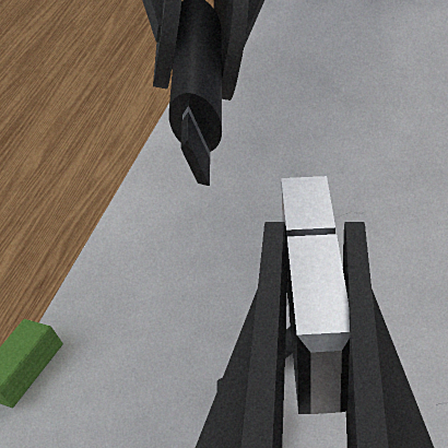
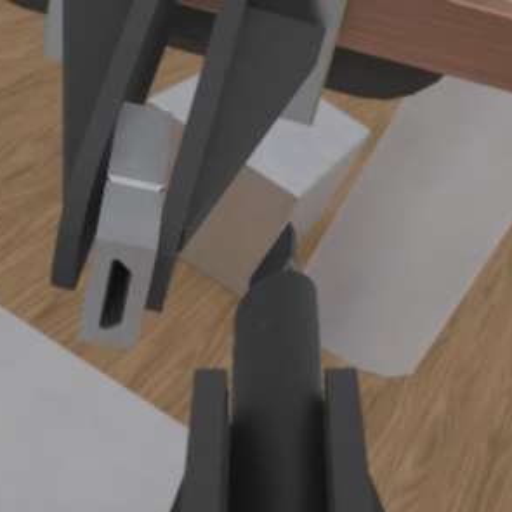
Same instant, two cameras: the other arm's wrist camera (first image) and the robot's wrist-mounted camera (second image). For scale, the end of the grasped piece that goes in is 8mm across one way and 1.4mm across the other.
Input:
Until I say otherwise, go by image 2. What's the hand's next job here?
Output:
Turn the grasped piece 17 degrees counterclockwise, as seen from its rear end. Move the grasped piece 15.8 mm left and 7.0 mm away from the camera. Then slide it straight in.
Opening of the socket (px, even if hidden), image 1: (304, 215)
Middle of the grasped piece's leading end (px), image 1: (194, 164)
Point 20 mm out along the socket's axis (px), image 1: (294, 142)
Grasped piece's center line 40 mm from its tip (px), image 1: (198, 36)
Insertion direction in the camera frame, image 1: [0.08, 0.63, -0.77]
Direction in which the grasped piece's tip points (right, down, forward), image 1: [0.08, 0.63, -0.77]
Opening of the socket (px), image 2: (115, 296)
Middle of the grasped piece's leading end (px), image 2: (275, 252)
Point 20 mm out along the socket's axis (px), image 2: (97, 414)
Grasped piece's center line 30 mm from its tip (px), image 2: (276, 438)
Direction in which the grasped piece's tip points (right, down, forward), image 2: [-0.01, -0.63, 0.78]
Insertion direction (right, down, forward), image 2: [-0.01, -0.63, 0.78]
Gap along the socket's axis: 0.1 mm
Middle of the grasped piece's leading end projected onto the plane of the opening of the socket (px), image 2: (275, 251)
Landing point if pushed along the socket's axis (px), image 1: (193, 165)
